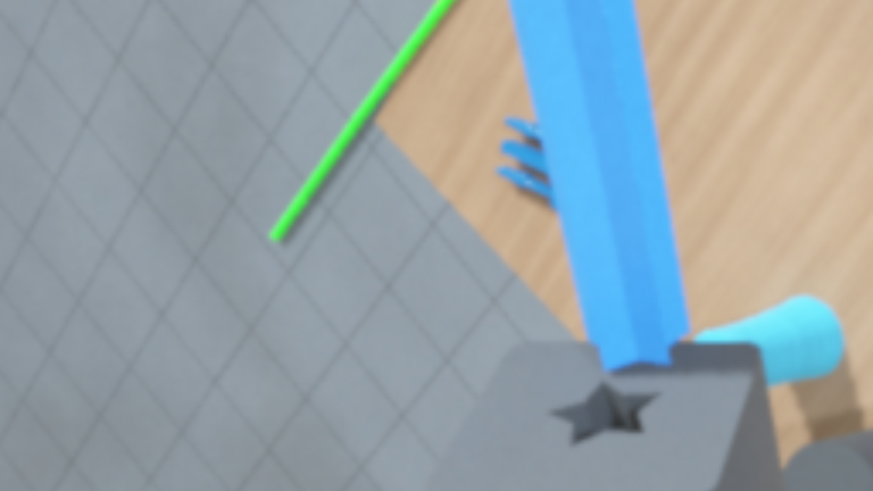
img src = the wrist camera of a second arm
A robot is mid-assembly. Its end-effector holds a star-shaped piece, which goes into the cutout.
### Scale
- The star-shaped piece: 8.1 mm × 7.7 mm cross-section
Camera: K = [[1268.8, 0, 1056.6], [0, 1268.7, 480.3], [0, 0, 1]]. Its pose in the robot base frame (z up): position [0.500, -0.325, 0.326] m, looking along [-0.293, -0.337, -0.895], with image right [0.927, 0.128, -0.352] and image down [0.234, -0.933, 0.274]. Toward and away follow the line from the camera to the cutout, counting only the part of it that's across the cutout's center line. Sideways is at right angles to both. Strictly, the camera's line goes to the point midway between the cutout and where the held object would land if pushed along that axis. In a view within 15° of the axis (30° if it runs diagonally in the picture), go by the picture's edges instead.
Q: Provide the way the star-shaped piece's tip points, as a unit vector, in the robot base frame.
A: [-0.03, -0.94, -0.33]
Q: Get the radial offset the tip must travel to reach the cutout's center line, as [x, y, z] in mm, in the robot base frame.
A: [2.9, -2.8, 7.7]
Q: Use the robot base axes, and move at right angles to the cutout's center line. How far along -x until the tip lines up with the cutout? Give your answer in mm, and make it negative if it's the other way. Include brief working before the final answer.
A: Move right ≈ -3.7 mm, along [0.71, 0.24, -0.66]
Move to the far side ≈ -7.9 mm, along [-0.70, 0.24, -0.67]
x: -3.7 × 0.71 + -7.9 × -0.7 = 2.9 mm
Answer: -2.9
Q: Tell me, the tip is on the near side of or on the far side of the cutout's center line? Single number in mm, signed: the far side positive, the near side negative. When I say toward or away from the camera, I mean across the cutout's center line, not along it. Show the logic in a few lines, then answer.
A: Tip at (639, 347), cutout at (605, 412)
Gap along the axis ≈ 0.3 mm
Pushed straight in, it lands at (640, 350)
Its miss has a component of 54.0 px to the far side
Scale that way ≈ 6.83 px/mm
Offset = 54.0 / 6.83 = 7.9 mm
Answer: 7.9
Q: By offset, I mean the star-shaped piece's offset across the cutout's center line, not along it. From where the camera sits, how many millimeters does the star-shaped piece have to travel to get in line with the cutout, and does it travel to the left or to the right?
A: 3.7 mm, to the left
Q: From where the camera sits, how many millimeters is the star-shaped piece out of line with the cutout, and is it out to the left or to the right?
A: 3.7 mm, to the right
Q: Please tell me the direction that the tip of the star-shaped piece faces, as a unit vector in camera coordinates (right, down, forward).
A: [-0.03, 0.78, 0.62]
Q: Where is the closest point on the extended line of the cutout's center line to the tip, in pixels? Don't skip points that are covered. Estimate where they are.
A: (604, 409)
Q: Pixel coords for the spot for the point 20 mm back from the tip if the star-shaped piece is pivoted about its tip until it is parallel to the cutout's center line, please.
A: (582, 109)
